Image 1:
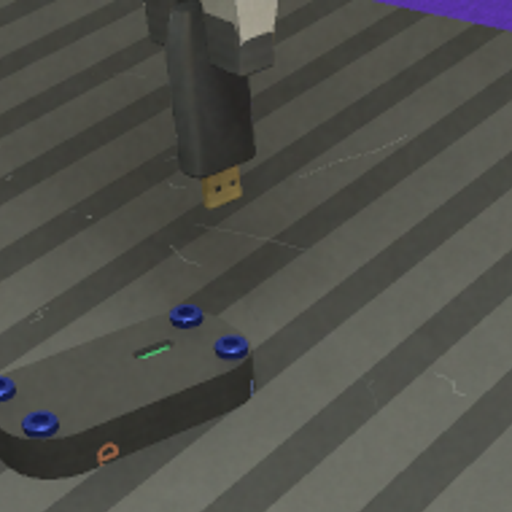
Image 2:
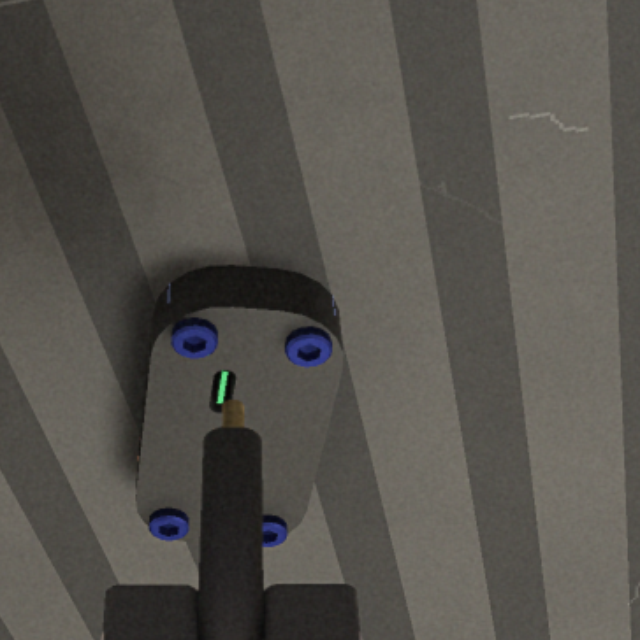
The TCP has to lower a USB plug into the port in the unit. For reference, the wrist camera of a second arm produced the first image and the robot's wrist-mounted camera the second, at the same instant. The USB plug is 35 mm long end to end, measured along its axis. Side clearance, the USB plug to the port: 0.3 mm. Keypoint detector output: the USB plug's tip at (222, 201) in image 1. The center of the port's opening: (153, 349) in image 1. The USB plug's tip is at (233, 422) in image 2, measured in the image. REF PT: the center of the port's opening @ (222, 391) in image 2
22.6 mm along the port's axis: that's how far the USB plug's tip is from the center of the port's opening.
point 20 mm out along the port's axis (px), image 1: (138, 249)
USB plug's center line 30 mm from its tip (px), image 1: (203, 30)
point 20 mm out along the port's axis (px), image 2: (223, 506)
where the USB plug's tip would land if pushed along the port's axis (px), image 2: (231, 289)
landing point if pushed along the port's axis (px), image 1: (235, 313)
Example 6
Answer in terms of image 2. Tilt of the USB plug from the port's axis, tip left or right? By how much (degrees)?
right, 1°
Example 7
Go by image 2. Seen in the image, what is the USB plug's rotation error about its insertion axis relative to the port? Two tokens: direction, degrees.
anticlockwise 7
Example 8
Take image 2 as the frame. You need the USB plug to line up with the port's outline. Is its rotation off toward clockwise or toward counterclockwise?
It's off toward counterclockwise.
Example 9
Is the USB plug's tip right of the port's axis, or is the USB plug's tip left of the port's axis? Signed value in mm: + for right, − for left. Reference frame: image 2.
1
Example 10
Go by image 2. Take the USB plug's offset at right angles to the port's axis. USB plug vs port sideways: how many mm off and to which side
1 mm, right
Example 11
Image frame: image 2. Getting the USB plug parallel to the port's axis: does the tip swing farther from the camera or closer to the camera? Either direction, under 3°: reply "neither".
neither
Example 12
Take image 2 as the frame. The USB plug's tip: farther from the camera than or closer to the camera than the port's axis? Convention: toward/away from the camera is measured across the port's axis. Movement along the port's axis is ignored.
closer
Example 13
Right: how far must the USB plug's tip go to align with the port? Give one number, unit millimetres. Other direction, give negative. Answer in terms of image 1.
-16
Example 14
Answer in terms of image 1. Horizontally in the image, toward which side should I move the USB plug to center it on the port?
The left.
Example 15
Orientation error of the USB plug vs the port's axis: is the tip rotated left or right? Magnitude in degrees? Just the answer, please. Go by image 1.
0°
